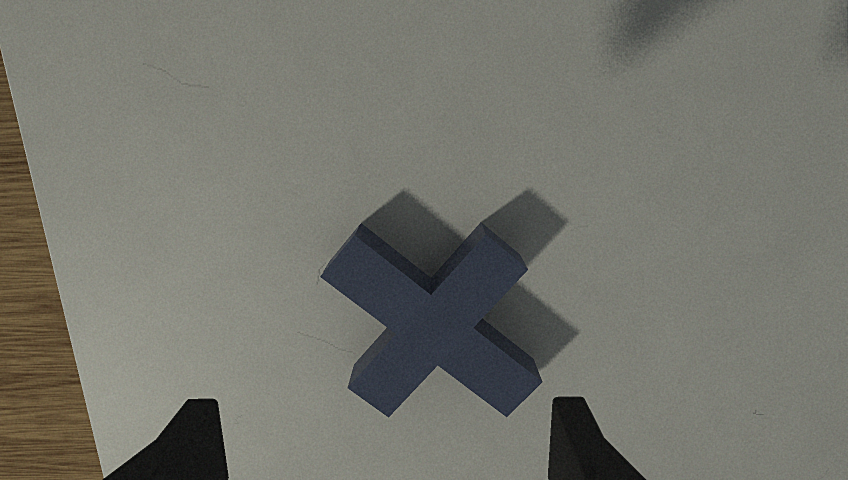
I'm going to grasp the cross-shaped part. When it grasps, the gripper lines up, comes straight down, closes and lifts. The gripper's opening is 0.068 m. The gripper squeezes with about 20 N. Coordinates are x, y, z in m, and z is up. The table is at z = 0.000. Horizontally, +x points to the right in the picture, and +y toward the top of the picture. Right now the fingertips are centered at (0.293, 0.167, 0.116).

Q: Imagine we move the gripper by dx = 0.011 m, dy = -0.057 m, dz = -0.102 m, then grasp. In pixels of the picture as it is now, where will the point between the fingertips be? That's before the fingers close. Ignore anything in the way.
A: (434, 398)

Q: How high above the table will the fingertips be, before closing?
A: 0.014 m

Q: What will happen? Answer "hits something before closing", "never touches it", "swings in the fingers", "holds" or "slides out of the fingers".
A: hits something before closing

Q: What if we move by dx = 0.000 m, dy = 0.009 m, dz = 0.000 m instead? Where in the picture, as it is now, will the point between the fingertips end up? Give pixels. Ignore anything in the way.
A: (385, 402)

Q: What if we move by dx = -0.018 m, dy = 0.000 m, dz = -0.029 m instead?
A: (325, 366)

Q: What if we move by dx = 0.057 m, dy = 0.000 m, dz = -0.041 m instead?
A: (598, 347)

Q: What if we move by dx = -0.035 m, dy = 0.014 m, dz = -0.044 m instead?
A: (274, 295)

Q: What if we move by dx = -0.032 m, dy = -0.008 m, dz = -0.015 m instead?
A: (259, 426)

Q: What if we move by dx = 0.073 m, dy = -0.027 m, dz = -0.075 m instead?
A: (606, 369)
